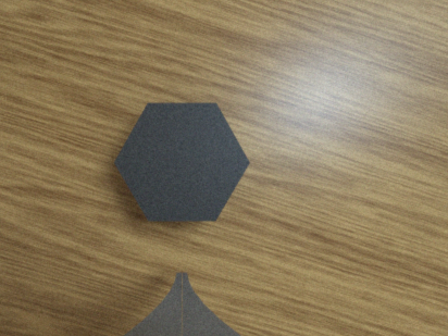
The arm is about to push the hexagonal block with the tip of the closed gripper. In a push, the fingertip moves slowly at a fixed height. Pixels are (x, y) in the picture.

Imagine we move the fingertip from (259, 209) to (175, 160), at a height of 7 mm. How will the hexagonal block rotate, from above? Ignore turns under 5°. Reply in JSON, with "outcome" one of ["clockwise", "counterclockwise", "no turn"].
{"outcome": "no turn"}
